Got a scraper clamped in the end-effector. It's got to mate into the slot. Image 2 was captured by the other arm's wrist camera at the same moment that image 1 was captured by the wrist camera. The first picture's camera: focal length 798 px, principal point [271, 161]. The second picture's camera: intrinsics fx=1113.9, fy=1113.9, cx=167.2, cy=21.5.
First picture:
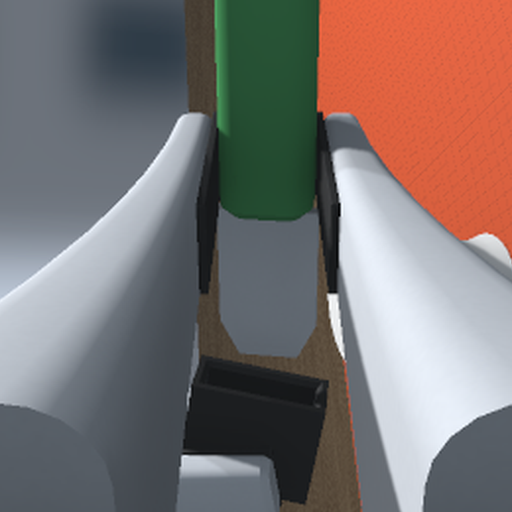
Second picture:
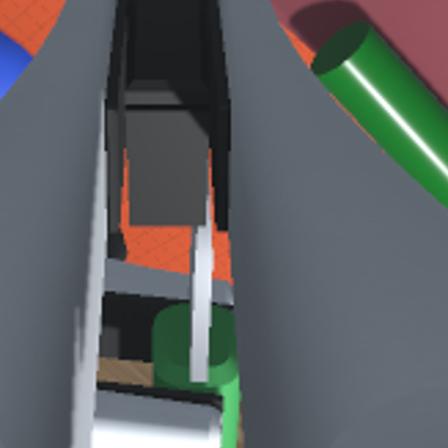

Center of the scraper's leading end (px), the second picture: [204, 168]
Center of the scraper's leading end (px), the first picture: [268, 353]
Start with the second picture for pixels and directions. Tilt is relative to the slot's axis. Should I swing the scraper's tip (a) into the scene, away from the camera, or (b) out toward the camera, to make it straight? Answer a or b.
b
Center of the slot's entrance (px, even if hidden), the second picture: [167, 152]
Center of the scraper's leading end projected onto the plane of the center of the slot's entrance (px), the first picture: [266, 367]
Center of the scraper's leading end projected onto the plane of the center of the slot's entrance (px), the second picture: [204, 151]
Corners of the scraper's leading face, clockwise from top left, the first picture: [240, 349], [297, 354], [296, 357], [239, 353]
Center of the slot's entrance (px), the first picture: [261, 383]
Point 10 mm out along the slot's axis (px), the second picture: [167, 202]
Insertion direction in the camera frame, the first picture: [-0.15, 0.91, 0.39]
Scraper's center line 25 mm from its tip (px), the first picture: [268, 241]
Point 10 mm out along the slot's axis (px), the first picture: [269, 340]
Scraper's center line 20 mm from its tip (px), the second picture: [199, 276]
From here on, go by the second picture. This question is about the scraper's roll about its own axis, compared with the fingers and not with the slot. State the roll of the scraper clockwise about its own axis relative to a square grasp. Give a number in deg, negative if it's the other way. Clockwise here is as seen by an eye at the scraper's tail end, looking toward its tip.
7
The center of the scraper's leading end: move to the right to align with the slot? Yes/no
No
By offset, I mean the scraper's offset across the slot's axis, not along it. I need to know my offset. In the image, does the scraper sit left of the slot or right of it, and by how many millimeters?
Right of it, 5.0 mm
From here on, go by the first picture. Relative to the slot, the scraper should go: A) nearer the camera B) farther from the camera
A
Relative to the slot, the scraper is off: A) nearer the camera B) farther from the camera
B
